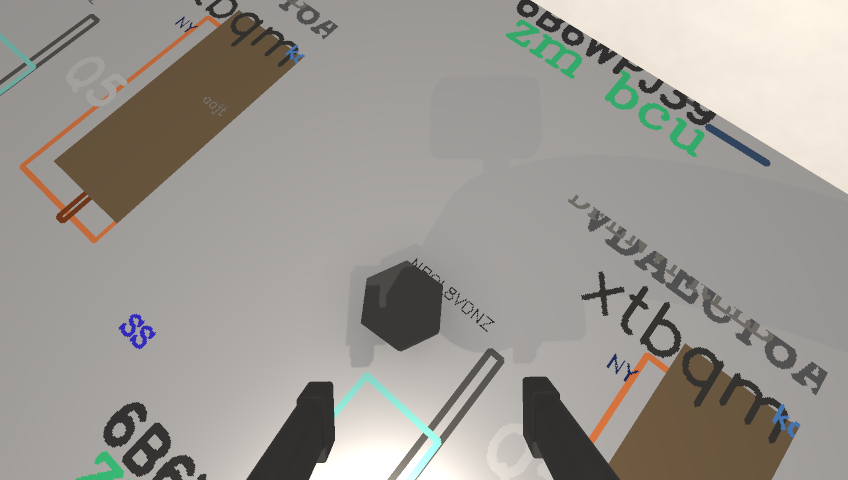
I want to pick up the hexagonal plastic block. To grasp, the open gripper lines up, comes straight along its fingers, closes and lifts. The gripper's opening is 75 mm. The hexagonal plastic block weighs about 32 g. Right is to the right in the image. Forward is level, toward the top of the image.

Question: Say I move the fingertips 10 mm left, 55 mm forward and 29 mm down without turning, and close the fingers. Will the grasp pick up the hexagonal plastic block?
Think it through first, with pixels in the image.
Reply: Open fingertips: (334, 287) and (482, 283)
Their height above the table: 24 mm
Way in: clear.
The fingers overlap it by 9 mm from their tips.
Width at the pads: 39 mm
Once gripped, the pads press on it head-on.
Weight: about 32 g
Center of mass: (404, 307)
The pads can hold that.
Answer: Yes

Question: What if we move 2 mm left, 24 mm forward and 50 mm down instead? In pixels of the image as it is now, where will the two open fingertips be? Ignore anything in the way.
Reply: (354, 350) and (494, 347)

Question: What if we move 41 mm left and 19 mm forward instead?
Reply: (239, 362) and (420, 358)
